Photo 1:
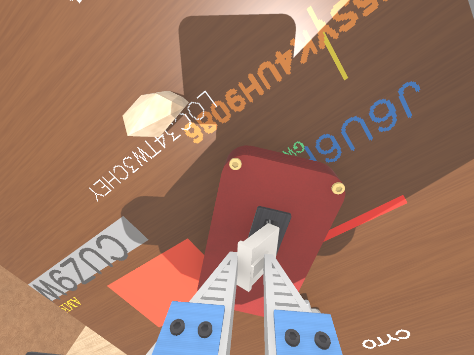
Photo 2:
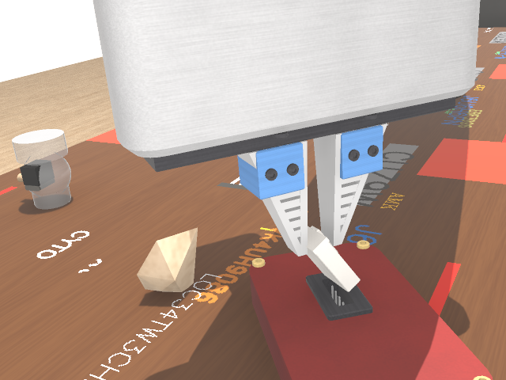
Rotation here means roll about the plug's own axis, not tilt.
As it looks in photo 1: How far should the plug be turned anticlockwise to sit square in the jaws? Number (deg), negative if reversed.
+3
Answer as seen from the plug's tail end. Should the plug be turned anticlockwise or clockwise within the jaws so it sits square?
anticlockwise
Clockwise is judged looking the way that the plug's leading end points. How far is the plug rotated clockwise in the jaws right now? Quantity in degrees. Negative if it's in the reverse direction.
+3
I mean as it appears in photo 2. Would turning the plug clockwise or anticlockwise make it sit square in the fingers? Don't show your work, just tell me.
anticlockwise
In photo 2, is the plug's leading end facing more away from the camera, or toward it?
away
